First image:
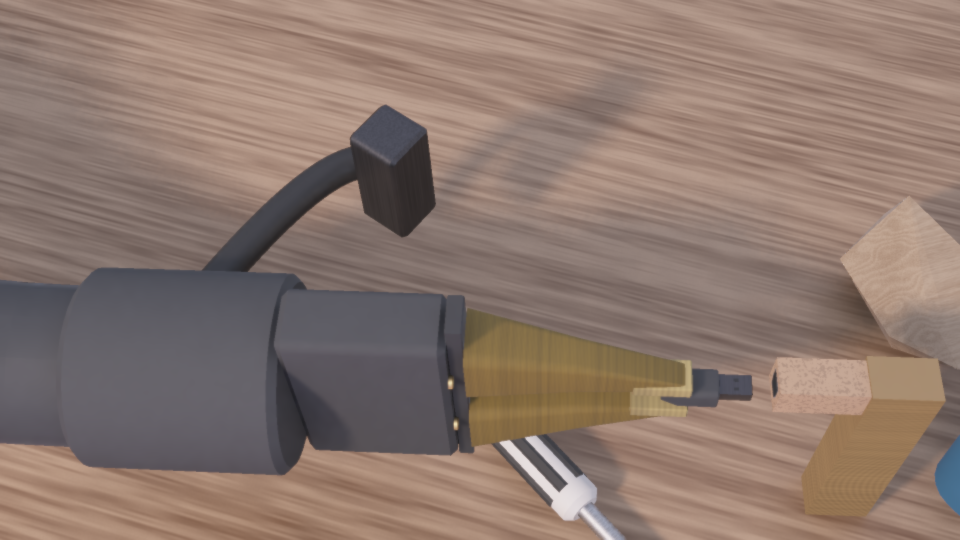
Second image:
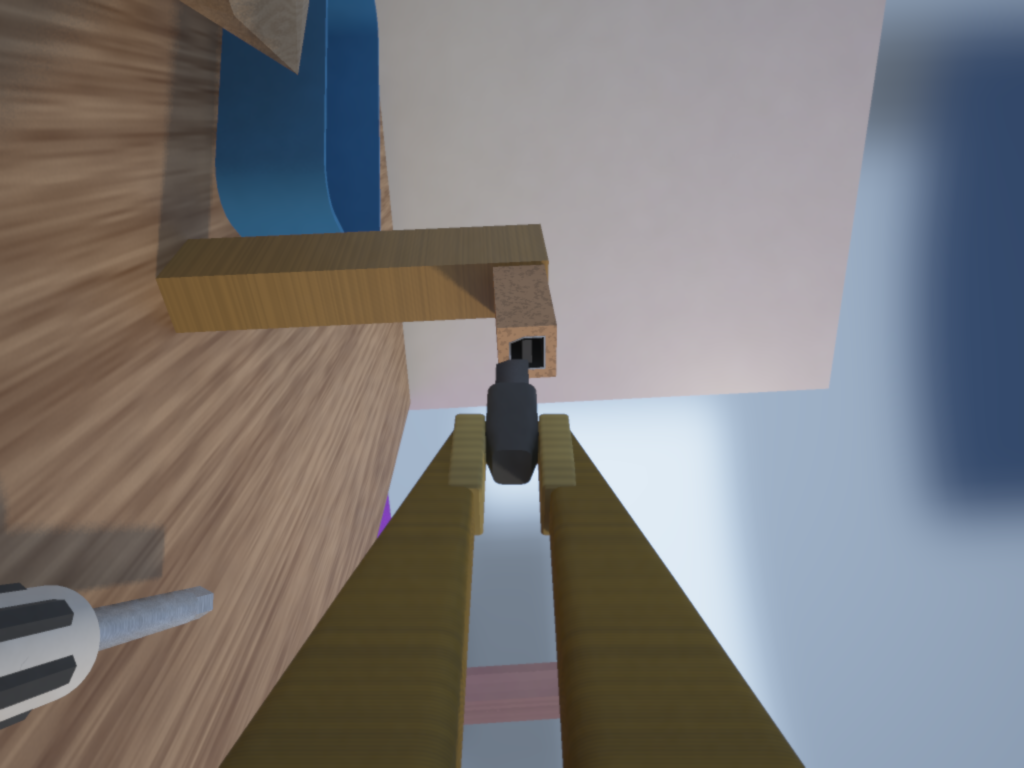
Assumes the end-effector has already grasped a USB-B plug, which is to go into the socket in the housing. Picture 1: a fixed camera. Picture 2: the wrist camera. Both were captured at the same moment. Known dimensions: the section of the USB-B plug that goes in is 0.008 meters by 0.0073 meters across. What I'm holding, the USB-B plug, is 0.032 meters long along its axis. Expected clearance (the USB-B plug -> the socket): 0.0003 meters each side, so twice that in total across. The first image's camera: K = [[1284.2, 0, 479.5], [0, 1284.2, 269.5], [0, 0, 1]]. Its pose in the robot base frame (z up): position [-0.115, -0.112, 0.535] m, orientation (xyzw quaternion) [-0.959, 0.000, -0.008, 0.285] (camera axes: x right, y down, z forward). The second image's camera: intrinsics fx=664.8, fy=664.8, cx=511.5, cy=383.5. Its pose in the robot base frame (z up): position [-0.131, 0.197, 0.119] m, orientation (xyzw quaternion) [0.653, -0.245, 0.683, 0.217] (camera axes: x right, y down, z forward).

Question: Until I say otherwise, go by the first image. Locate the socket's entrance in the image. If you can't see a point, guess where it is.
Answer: (774, 384)

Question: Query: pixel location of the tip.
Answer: (750, 389)

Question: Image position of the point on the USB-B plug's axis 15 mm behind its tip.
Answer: (709, 388)

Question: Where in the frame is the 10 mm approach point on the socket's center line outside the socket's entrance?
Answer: (746, 383)

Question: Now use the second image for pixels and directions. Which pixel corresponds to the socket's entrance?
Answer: (527, 353)

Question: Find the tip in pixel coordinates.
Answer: (511, 373)

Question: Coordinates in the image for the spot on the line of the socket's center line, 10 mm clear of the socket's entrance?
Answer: (530, 377)

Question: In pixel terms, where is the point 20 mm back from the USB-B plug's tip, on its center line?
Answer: (511, 427)

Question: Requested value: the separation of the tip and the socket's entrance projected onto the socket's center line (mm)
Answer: 7.8

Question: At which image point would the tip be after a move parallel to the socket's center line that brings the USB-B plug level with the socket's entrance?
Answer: (510, 354)

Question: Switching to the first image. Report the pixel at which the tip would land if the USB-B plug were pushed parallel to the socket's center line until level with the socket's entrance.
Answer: (772, 390)

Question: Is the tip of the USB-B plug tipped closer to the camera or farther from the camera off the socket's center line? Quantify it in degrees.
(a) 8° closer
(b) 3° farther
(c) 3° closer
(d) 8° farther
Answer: c

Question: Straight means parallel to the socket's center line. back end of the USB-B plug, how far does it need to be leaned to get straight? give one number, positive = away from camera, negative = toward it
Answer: -3°

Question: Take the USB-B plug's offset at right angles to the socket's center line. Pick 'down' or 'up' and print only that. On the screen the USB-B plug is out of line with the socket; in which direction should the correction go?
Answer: up

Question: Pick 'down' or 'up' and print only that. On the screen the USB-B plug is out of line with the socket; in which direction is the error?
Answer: down

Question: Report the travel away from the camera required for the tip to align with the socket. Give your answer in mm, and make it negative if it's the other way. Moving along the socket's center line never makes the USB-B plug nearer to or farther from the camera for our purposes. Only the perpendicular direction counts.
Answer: -3.5
